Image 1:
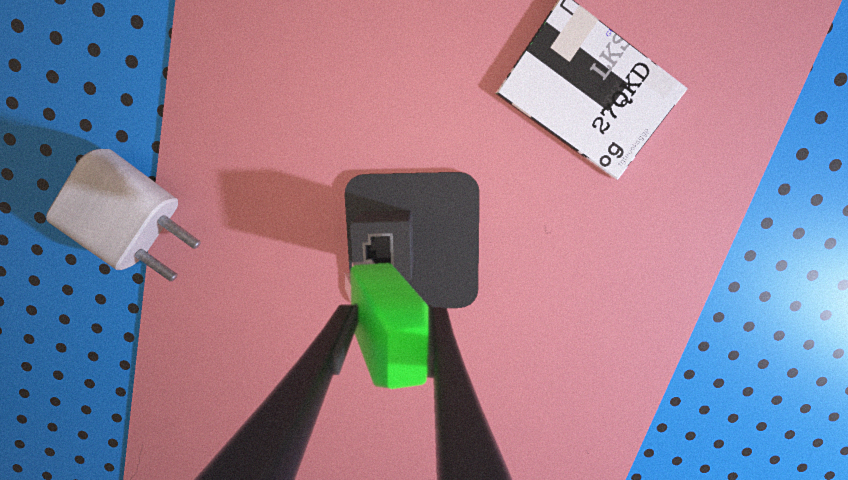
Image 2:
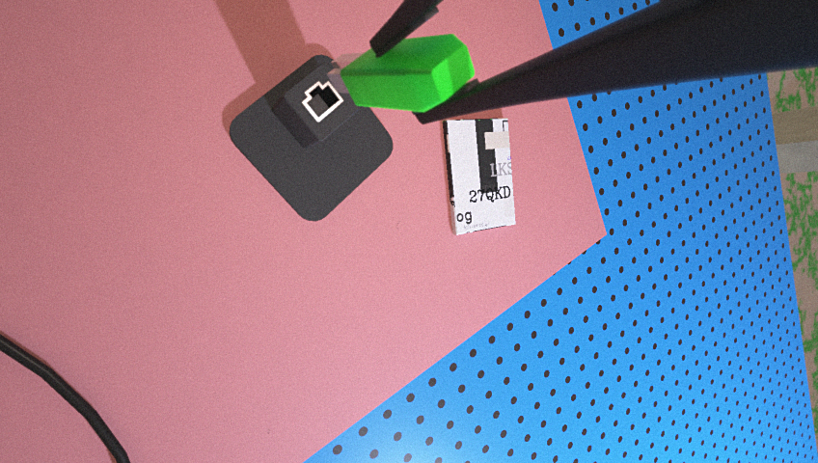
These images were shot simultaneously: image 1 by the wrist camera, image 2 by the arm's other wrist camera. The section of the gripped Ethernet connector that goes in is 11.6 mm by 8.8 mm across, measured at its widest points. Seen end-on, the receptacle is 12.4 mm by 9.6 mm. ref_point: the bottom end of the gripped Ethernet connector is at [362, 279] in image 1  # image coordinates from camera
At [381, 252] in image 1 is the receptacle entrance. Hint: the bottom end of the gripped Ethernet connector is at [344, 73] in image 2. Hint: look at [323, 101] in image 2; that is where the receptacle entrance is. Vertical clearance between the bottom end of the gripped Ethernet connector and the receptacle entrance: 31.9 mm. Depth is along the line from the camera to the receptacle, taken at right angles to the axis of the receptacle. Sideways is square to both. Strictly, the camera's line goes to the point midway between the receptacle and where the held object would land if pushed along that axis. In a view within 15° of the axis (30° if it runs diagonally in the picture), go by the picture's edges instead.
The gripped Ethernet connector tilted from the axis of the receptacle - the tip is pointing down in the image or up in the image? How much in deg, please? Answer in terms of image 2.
14° up

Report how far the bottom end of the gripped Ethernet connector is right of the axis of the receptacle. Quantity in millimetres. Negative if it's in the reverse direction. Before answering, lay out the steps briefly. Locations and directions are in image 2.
Tip at [344, 73], receptacle at [323, 101]
Gap along the axis ≈ 31.9 mm
Pushed straight in, it lands at [317, 96]
Its miss has a component of 5.6 px left
Scale that way ≈ 2.46 px/mm
Offset = 5.6 / 2.46 = 2.3 mm
Answer: -2.3

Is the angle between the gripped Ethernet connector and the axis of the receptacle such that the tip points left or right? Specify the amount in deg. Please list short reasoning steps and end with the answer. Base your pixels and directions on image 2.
Tip at [344, 73]
50 mm back along its center line: [447, 73]
If it were straight, that would be at [417, 10]
The difference has a component of 35.9 px right
At about 3.71 px/mm, that's 35.9 / 3.71 = 9.7 mm
Its rear end leans asin(9.7 / 50) = 11° that way, so its tip points left
Answer: 11° left

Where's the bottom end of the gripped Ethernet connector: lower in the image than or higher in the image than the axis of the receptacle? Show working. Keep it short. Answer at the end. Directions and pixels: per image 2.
Tip at [344, 73], receptacle at [323, 101]
Gap along the axis ≈ 31.9 mm
Pushed straight in, it lands at [317, 96]
Its miss has a component of 3.9 px up in the image
Scale that way ≈ 2.55 px/mm
Offset = 3.9 / 2.55 = 1.5 mm
Answer: Higher
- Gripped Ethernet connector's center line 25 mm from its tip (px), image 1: [379, 308]
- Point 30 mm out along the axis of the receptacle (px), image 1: [371, 275]
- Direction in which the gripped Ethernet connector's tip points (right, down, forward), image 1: [-0.29, -0.24, 0.93]
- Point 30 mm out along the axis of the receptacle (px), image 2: [348, 81]
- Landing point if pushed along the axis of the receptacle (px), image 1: [374, 253]

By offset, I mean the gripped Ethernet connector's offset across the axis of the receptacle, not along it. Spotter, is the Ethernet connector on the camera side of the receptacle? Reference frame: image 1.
No

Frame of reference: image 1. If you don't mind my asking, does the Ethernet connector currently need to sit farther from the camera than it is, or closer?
closer
